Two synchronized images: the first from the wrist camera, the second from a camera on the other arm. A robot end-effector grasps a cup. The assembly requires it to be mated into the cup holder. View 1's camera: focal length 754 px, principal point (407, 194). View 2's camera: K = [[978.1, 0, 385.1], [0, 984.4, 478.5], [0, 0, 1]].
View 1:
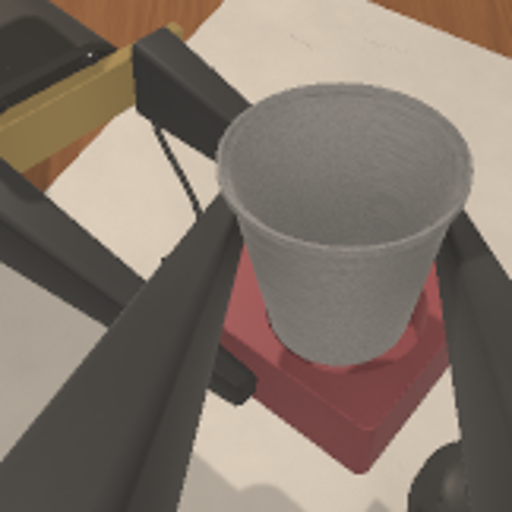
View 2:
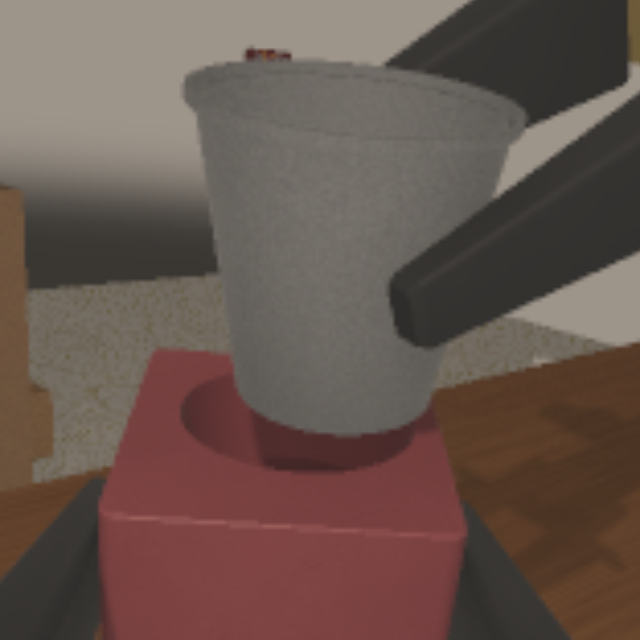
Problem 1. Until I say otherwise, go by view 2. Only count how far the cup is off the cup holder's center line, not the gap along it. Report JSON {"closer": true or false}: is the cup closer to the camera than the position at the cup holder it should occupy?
{"closer": false}

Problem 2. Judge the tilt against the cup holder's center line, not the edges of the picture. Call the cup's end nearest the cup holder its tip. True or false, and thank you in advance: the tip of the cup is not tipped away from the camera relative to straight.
False

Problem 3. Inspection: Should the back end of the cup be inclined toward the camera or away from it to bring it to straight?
The back end should be inclined 3.6° away from the camera.

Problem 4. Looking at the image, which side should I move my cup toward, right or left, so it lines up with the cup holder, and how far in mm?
Left, 6 mm

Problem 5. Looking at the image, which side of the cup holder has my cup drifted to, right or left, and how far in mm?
Right, 6 mm
